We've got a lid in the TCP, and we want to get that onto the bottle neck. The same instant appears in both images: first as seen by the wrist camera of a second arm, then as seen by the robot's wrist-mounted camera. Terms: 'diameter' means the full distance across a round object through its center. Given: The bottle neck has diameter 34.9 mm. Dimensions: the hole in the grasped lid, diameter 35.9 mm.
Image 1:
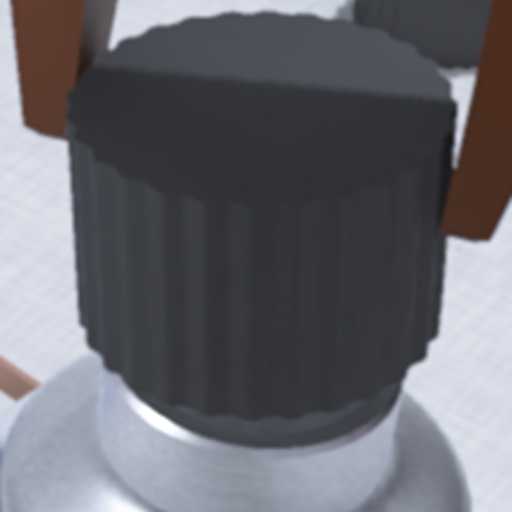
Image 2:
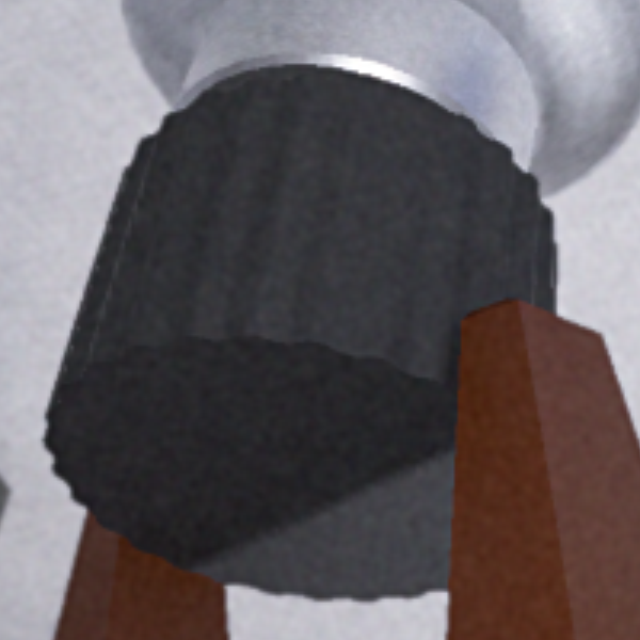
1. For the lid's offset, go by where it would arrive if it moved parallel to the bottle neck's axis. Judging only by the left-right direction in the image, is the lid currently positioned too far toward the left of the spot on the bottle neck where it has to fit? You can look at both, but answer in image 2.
No
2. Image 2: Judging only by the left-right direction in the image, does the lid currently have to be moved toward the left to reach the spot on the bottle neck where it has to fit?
Yes
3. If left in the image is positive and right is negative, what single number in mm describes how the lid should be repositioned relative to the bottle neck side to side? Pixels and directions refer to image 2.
+1.0 mm
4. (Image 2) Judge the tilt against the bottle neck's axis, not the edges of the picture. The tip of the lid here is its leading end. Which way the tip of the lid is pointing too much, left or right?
It points too much to the left.
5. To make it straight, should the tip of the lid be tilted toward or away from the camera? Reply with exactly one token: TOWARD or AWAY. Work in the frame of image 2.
TOWARD
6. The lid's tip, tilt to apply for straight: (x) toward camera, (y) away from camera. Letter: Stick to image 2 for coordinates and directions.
x
